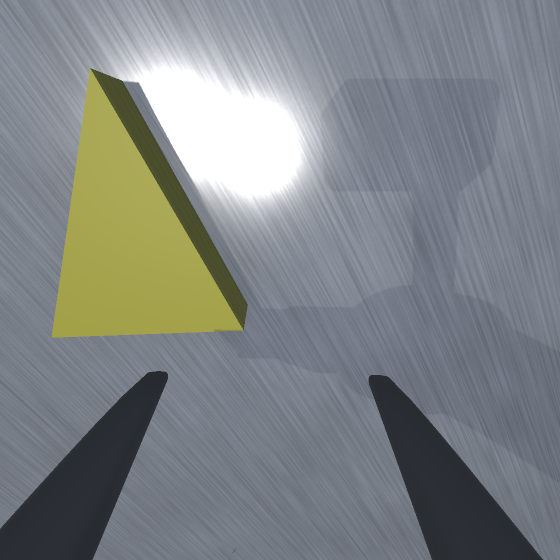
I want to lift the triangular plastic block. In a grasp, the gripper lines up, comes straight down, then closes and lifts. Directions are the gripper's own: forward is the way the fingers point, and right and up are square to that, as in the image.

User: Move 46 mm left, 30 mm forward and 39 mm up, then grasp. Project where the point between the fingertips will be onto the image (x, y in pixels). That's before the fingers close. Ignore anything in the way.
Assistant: (139, 228)

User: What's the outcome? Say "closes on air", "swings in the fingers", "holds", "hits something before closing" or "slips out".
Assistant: holds
